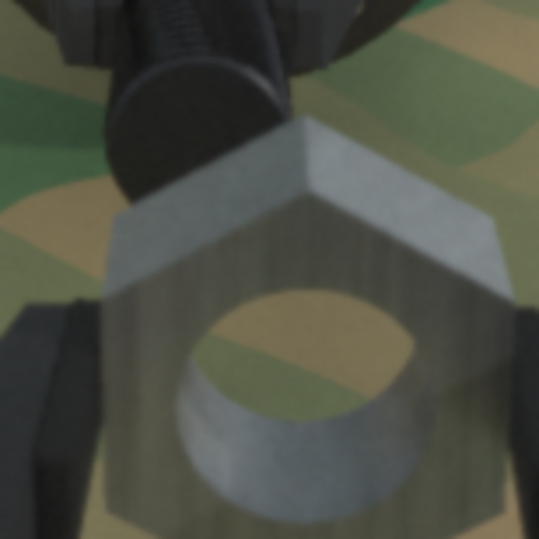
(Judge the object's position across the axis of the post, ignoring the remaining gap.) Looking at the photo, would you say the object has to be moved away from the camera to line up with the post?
No
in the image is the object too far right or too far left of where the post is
too far right
